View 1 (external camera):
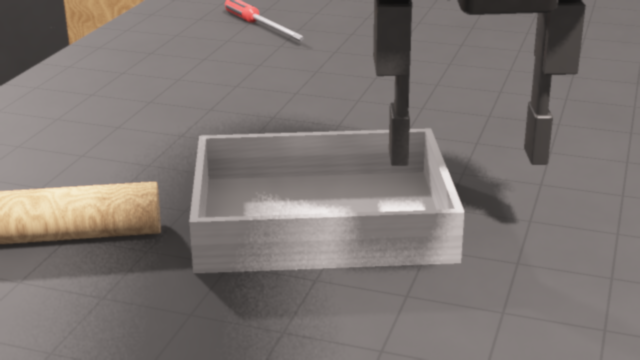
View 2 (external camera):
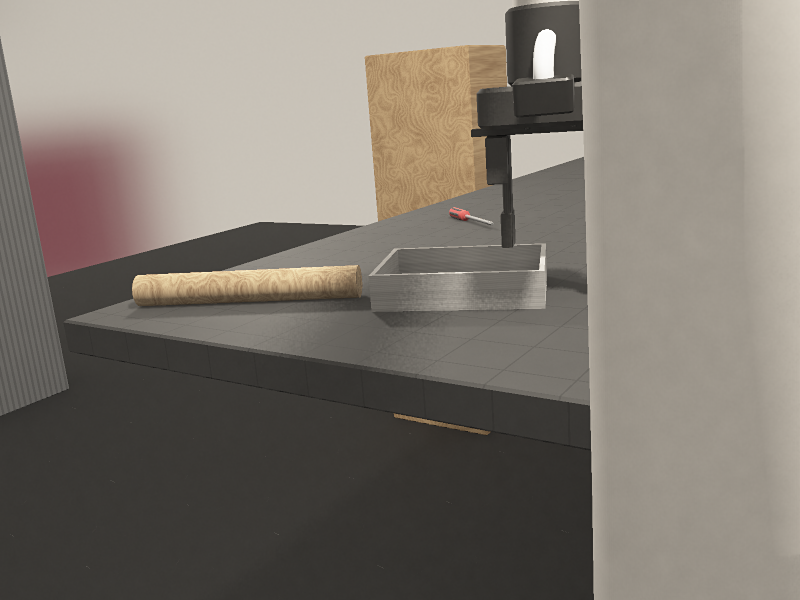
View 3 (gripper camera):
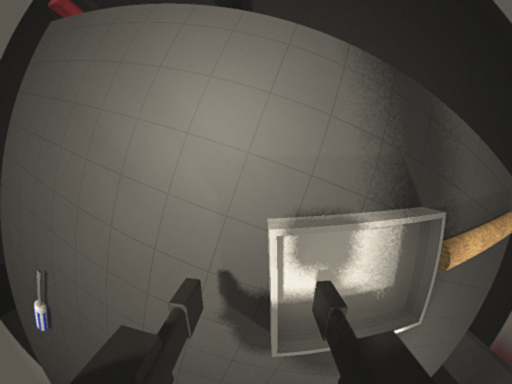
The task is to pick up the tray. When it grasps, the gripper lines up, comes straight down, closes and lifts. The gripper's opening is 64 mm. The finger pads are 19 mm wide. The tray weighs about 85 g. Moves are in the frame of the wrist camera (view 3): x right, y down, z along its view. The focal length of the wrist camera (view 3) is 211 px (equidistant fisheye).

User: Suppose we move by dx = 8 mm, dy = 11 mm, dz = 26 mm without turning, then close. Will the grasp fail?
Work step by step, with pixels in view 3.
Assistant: Open fingertips: (223, 291) and (314, 292)
Their height above the table: 18 mm
Way in: clear.
The fingers overlap it by 12 mm from their tips.
Width at the pads: 4 mm
Once gripped, the pads press on it head-on.
Weight: about 85 g
Center of mass: (357, 280), 67 mm horizontally from the middle of where it's gripped
The pads can hold that.
Answer: No

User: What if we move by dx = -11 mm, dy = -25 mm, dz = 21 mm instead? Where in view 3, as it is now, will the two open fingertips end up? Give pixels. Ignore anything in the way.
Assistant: (191, 245) and (291, 248)

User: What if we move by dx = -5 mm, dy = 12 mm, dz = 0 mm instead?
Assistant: (195, 311) and (303, 314)

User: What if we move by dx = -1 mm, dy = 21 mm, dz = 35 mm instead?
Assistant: (214, 298) and (299, 300)

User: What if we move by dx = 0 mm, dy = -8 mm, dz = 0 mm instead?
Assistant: (200, 282) and (314, 284)

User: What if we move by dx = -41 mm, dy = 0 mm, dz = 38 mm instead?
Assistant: (164, 267) and (245, 274)

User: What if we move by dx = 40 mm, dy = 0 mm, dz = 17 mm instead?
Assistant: (270, 284) and (361, 278)

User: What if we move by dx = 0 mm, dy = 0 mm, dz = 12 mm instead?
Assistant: (206, 286) and (309, 288)
